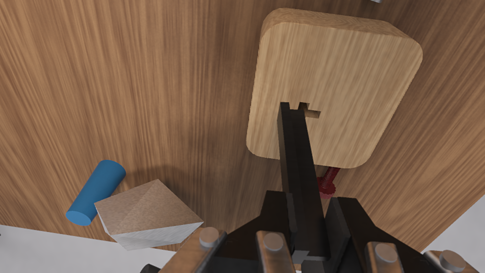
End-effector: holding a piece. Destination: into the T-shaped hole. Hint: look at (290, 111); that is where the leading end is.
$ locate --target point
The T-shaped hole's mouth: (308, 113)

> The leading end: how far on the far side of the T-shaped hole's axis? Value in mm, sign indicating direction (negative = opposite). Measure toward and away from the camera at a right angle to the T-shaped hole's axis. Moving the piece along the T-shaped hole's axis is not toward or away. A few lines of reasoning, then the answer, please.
Leading end at (290, 111), T-shaped hole at (308, 113)
Gap along the axis ≈ 21.5 mm
Pushed straight in, it lands at (288, 90)
Its miss has a component of 26.2 px to the near side
Scale that way ≈ 1.58 px/mm
Offset = 26.2 / 1.58 = 16.6 mm
Answer: -16.6
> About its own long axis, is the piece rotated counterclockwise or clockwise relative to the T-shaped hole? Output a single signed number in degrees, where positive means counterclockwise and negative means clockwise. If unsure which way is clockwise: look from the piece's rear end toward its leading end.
+3
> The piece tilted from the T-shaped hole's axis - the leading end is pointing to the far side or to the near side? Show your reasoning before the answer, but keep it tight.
If it were straight, the piece would be seen about 32° from end-on
It's seen about 42° from end-on
Its rear end leans 42 - 32 = 10° to the far side, so its leading end points to the near side
Answer: Near side
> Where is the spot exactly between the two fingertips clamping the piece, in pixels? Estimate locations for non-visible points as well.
(305, 217)
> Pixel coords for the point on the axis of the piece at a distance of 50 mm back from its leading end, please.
(304, 211)
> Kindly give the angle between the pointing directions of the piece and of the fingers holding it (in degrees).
18°
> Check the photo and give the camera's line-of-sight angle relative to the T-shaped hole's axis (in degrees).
33°
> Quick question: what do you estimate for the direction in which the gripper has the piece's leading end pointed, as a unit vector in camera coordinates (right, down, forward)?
[0.04, -0.73, 0.68]
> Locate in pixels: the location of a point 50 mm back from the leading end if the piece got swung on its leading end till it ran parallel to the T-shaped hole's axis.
(300, 196)
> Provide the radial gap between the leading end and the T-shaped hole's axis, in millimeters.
18.6 mm
